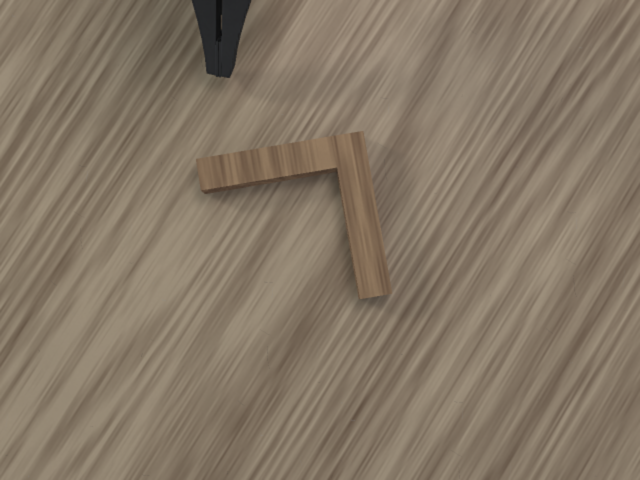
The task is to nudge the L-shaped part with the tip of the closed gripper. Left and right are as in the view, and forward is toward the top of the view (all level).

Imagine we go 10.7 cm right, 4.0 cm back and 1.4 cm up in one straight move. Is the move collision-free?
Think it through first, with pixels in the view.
Path of the gripper's tip: (220, 71) to (378, 122)
Height above the table: 1.1 cm to 2.5 cm
Nothing is in the way.
Answer: Yes.
